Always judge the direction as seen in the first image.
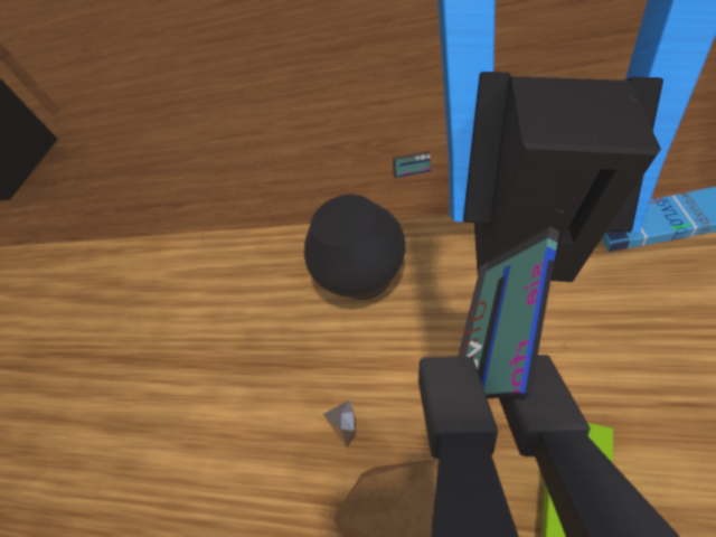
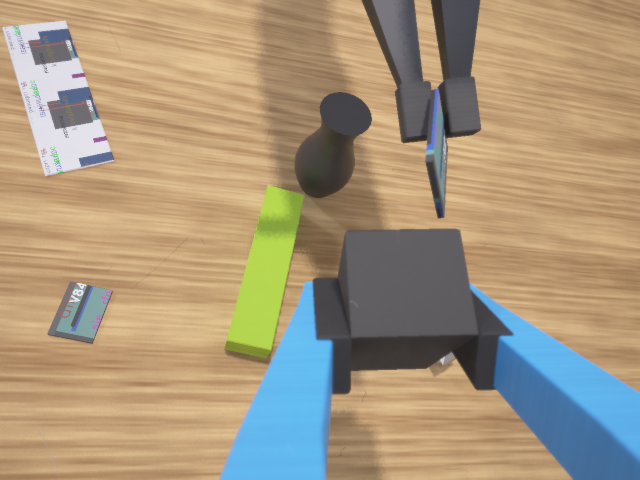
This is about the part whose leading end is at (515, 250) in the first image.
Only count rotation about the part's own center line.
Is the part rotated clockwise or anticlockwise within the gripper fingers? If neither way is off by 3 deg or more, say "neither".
clockwise

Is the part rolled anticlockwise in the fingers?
no
